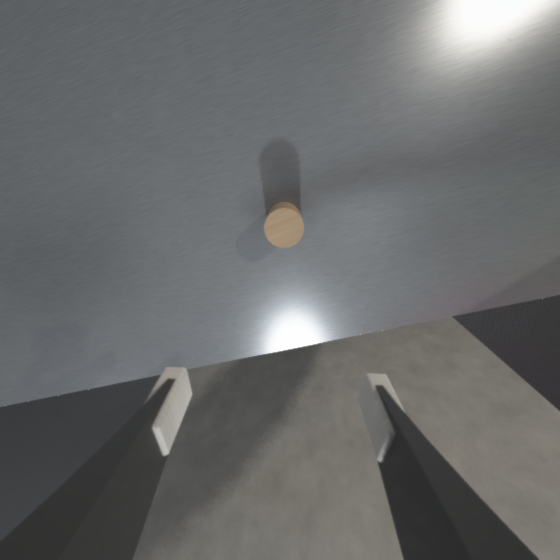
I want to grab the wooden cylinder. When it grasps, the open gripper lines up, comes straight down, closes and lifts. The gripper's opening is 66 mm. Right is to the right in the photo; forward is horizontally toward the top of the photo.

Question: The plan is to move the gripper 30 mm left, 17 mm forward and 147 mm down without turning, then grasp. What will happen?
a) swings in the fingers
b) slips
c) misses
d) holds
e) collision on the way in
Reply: e

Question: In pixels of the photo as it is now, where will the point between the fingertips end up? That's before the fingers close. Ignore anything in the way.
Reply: (248, 236)

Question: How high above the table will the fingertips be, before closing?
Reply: 15 mm

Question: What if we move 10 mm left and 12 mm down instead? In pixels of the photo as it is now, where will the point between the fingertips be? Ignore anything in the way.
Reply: (252, 359)

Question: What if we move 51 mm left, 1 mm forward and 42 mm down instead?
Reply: (185, 316)

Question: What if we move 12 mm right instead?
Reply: (305, 384)

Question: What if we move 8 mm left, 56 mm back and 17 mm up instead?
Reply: (257, 505)
